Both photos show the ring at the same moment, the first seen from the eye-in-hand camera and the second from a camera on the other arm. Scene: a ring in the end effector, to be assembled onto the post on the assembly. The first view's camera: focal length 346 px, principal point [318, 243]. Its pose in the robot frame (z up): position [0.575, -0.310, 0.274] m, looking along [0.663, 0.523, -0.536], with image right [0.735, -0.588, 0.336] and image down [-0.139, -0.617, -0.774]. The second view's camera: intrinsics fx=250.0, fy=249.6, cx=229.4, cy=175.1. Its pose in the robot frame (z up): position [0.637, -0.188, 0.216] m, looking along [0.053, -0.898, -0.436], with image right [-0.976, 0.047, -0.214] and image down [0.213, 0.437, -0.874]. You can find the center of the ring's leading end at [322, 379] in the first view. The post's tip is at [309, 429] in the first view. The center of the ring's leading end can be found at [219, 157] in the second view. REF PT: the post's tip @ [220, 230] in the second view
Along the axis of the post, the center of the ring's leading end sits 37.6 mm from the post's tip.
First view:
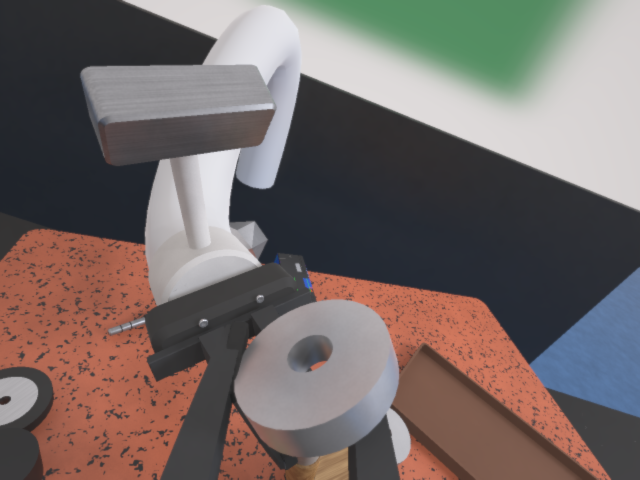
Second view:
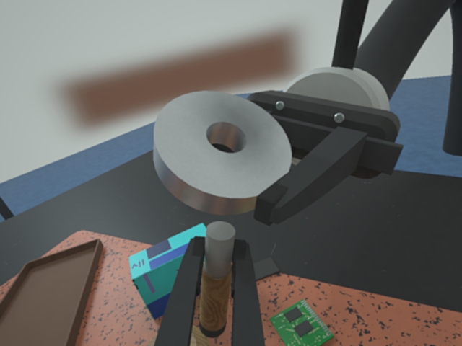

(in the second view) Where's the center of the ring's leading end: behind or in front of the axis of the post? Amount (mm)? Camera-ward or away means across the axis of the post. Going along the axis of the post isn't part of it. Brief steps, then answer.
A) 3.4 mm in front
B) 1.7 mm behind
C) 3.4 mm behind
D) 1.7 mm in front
The second view: leading end at [219, 157], post at [220, 230]
The first view: leading end at [322, 379], post at [309, 429]
Let g be the gap along the axis, d the offset away from the second view's camera, and s the offset to the right in the second view
s ≈ -3.1 mm
In the second view it looks 27.8 mm out along the axis: 0.77 g + 0.63 d + 0.01 s = 27.8
In the first view it looks 14.9 mm out along the axis: 0.31 g - 0.67 d - 0.68 s = 14.9
Solving: g = 37.6 mm, d = -1.7 mm
Answer: D
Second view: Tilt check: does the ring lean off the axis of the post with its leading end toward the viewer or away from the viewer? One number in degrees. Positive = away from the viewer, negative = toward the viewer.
+27
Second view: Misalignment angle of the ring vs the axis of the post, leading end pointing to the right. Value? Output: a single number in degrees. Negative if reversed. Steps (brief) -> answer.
Leading end at [219, 157]
10 mm back along its center line: [225, 140]
If it were straight, that would be at [221, 133]
The difference has a component of 5.0 px to the right
At about 2.71 px/mm, that's 5.0 / 2.71 = 1.8 mm
Its tail end leans asin(1.8 / 10) = 10° that way, so its leading end points to the left
Answer: -10
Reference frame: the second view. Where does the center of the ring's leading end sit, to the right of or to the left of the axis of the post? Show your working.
Leading end at [219, 157], post at [220, 230]
Gap along the axis ≈ 37.6 mm
Pushed straight on, it lands at [213, 232]
Its miss has a component of 6.6 px to the left
Scale that way ≈ 2.15 px/mm
Offset = 6.6 / 2.15 = 3.1 mm
Answer: left
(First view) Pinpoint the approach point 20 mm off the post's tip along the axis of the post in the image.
[313, 410]
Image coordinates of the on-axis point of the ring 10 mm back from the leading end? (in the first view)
[312, 357]
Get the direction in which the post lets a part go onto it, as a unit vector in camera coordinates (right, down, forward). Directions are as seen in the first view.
[-0.09, 0.71, 0.70]
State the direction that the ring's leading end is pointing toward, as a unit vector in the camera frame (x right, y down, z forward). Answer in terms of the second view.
[-0.25, 0.56, 0.79]
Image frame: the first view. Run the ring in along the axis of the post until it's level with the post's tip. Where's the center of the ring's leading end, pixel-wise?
[313, 420]
